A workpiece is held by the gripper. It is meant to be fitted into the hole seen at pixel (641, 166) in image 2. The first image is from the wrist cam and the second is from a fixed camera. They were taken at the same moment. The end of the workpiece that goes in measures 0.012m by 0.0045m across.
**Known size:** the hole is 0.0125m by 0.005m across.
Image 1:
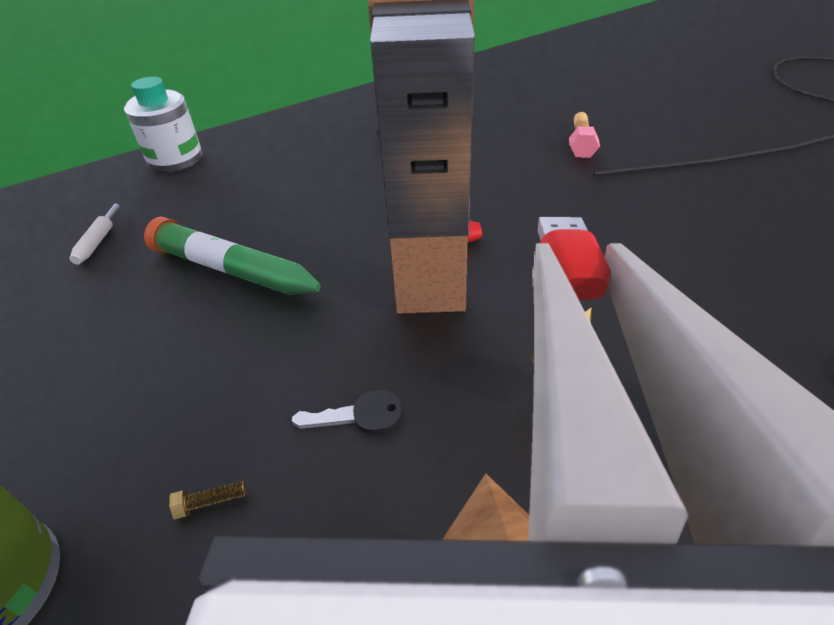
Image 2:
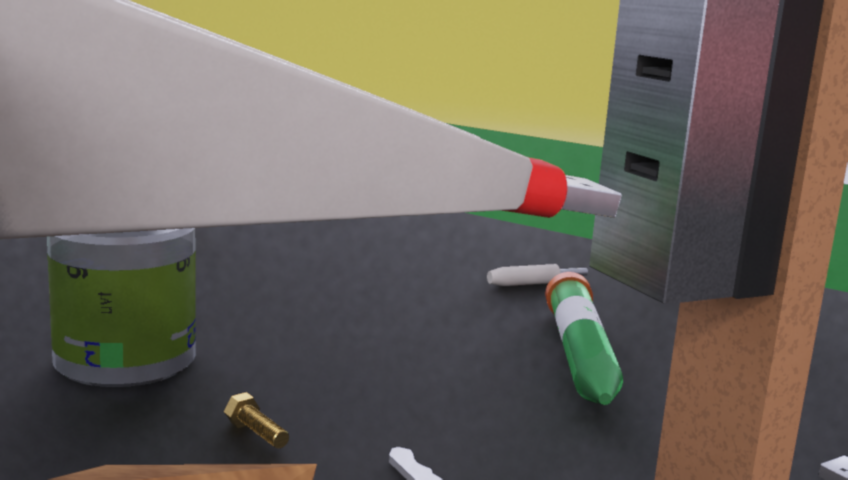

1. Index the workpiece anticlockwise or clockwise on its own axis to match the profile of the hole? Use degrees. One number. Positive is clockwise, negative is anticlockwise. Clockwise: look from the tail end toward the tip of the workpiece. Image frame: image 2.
-1
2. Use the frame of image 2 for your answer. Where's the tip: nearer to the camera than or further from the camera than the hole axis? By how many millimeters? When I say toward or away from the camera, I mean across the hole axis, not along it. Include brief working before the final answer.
Image 2: tip at [600, 198], hole at [641, 166]
Image 1: tip at [559, 224], hole at [429, 166]
Let g be the gap along the axis, d the offset away from image 2's camera, and s the offset downward in image 2
s ≈ 6.2 mm
In image 2 it looks 7.4 mm out along the axis: 0.78 g + 0.63 d - 0.01 s = 7.4
In image 1 it looks 36.2 mm across the axis (right is positive): -0.98 d + 0.22 s = 36.2
Solving: g = 38.3 mm, d = -35.5 mm
Final answer: Nearer, 35.5 mm
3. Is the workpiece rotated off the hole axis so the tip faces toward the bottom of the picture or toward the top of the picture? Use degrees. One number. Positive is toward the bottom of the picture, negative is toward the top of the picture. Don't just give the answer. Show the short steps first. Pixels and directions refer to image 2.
Tip at [600, 198]
10 mm back along its center line: [555, 190]
If it were straight, that would be at [554, 200]
The difference has a component of 9.9 px toward the top of the picture
At about 5.61 px/mm, that's 9.9 / 5.61 = 1.8 mm
Its tail end leans asin(1.8 / 10) = 10° that way, so its tip points toward the bottom of the picture
Final answer: 10
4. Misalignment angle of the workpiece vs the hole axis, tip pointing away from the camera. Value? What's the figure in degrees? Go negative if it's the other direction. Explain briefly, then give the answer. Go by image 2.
If it were straight, the workpiece would be seen about 54° from end-on
It's seen about 54° from end-on
Its tail end leans 54 - 54 = 0°
Final answer: 0
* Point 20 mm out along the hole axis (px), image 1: [430, 200]
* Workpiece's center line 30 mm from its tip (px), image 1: [581, 278]
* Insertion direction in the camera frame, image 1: [-0.01, -0.70, 0.71]
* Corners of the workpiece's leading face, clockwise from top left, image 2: [585, 178], [622, 194], [615, 218], [579, 201]
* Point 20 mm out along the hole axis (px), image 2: [570, 168]
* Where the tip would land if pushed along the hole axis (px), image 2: [756, 190]
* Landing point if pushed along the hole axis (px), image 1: [537, 156]
